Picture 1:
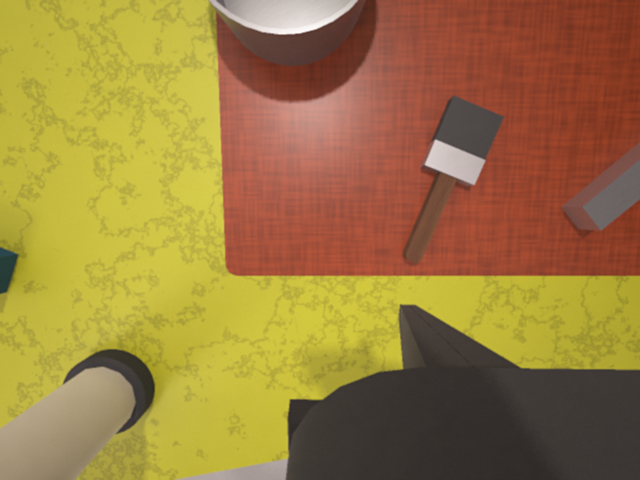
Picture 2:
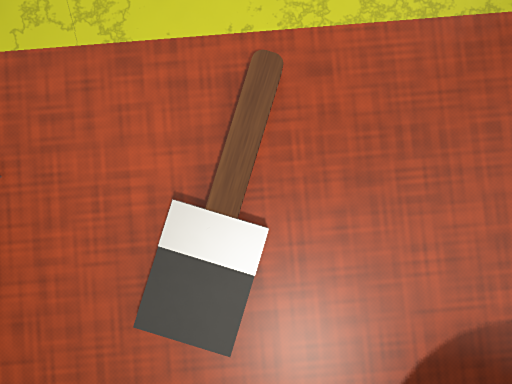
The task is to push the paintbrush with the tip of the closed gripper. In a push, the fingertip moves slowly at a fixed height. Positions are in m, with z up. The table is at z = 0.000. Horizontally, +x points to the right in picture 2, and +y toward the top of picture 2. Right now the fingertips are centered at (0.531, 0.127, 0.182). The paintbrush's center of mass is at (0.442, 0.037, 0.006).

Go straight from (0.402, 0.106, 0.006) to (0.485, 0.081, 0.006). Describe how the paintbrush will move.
It slides, and turns clockwise by about 25° (seen from above).
